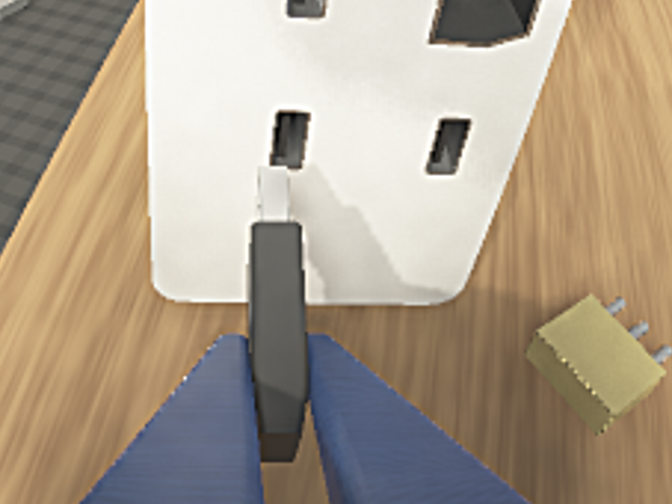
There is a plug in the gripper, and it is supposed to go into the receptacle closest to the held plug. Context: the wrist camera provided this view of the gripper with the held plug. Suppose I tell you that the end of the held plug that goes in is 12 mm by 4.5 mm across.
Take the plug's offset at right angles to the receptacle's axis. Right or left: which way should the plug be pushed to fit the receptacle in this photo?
It should be pushed to the right.
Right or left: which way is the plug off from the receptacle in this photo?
It's off to the left.
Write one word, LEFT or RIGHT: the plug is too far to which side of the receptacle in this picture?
LEFT
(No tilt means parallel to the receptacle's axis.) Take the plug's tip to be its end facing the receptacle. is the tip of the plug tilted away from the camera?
no
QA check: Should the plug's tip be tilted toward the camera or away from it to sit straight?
The tip should be tilted 8° away from the camera.
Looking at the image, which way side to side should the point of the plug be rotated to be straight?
Left
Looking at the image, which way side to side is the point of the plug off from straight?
Right
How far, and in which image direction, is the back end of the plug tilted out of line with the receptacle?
2° to the left
